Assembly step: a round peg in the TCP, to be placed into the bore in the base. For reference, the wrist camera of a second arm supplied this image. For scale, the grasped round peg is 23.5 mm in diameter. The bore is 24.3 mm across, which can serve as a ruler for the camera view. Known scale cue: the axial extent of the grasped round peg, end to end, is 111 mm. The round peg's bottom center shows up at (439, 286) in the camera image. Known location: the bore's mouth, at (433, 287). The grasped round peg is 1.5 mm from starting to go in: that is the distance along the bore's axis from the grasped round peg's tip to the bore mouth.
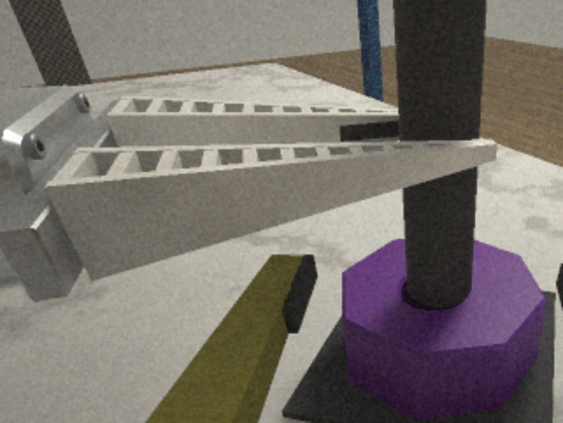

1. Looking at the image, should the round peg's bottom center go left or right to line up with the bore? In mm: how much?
2.1 mm left

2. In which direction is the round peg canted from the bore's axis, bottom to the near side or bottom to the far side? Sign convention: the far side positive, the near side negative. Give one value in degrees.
2

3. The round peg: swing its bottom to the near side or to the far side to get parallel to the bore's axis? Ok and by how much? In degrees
2 deg to the near side

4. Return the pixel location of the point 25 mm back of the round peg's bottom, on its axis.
(439, 226)

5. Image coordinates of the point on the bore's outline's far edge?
(434, 269)

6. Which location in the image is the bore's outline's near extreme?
(433, 308)

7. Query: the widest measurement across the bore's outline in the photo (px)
66

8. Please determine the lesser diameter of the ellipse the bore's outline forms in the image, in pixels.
39

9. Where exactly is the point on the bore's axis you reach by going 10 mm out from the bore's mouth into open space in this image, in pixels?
(433, 265)

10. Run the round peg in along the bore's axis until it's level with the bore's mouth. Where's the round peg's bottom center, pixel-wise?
(439, 289)

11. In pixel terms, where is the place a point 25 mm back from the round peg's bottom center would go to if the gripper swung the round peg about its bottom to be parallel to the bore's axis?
(440, 225)
